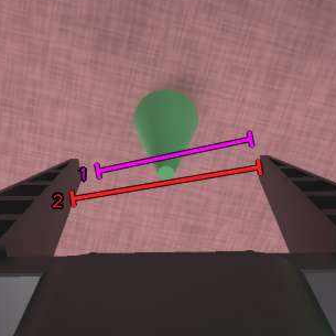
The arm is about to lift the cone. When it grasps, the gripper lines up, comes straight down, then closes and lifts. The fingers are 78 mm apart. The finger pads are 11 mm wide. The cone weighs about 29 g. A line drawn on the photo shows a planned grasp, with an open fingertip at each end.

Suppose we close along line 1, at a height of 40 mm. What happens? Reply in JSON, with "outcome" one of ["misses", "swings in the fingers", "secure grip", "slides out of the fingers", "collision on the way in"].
{"outcome": "secure grip"}
